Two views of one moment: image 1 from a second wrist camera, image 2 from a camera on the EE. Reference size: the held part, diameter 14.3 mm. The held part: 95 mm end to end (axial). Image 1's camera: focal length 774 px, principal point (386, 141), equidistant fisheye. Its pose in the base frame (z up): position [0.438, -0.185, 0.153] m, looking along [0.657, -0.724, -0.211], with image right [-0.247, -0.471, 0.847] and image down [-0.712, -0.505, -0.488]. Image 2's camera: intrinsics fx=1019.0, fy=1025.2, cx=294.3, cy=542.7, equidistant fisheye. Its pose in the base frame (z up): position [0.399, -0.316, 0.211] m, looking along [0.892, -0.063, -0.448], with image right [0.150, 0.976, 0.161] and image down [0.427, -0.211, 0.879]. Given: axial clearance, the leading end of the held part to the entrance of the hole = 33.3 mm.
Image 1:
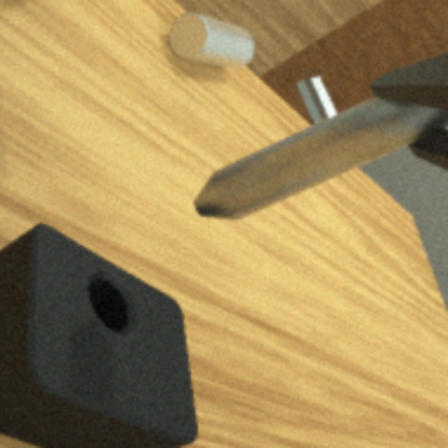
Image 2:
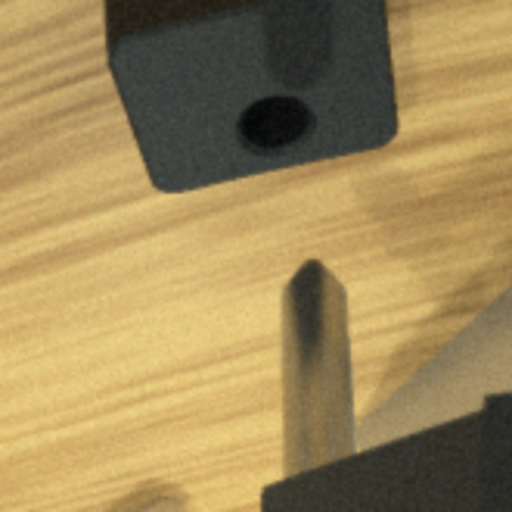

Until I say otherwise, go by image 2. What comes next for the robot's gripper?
Swing the held part's back end 8 degrees to the right, pivoting on its tip. Shift the held part 1 mm to the left and 13 mm nearer to the camera. Then push it straight in.
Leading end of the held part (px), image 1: (198, 208)
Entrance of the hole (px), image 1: (112, 302)
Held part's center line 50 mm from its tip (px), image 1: (372, 129)
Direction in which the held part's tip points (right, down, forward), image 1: [-0.91, 0.41, 0.11]
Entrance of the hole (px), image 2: (276, 126)
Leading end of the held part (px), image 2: (312, 266)
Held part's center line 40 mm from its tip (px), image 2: (318, 420)
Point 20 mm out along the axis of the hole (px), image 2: (289, 184)
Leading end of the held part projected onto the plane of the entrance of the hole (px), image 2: (288, 166)
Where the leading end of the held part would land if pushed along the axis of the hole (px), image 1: (109, 262)
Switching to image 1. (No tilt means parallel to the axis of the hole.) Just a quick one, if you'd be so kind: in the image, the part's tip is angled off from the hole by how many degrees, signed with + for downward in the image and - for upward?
-6°
